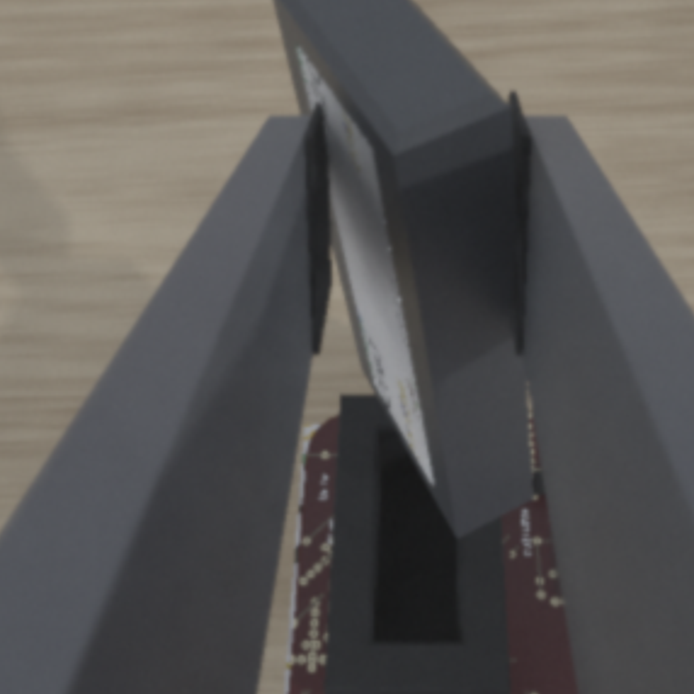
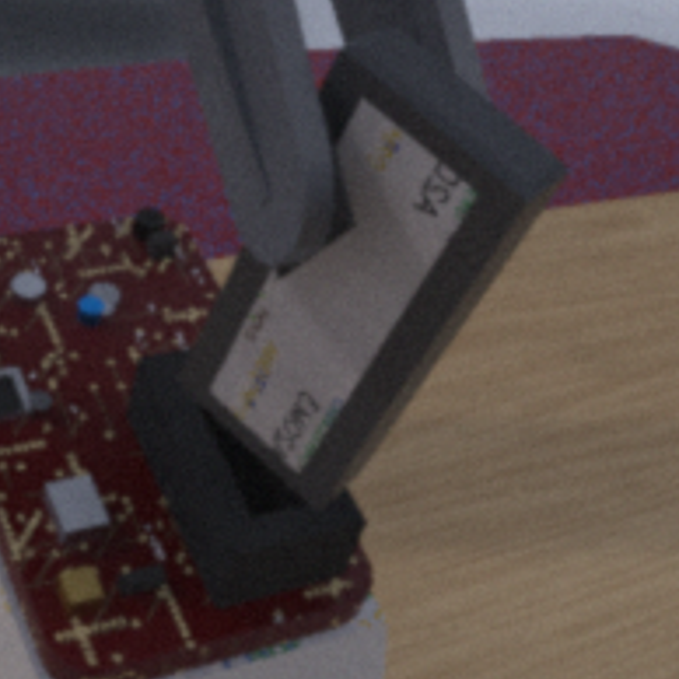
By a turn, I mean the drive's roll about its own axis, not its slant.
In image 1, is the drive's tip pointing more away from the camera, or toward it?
Away
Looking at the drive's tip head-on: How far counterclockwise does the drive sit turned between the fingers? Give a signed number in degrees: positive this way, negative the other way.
-26
